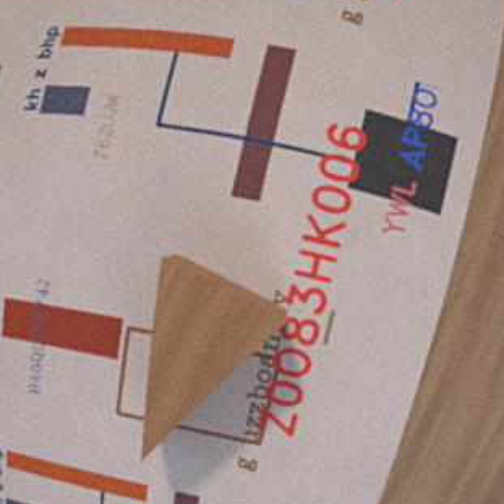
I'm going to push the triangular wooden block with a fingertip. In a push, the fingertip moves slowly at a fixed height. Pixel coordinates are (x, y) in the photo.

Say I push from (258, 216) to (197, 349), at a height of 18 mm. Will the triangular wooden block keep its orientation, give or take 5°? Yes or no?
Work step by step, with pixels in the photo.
In the photo, it goes mostly down.
The center of mass is at (199, 341).
The push's line passes through the center of mass.
Pushing down, through the center of mass, slides it with almost no turn.
Answer: Yes
